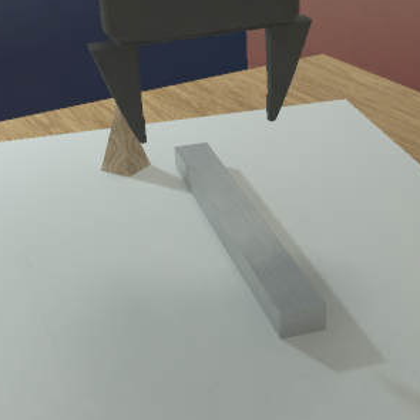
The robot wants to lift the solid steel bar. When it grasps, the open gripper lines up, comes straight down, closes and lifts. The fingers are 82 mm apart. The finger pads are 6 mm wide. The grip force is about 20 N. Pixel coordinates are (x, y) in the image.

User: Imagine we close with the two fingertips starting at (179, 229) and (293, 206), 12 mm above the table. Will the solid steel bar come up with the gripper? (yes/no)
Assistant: yes
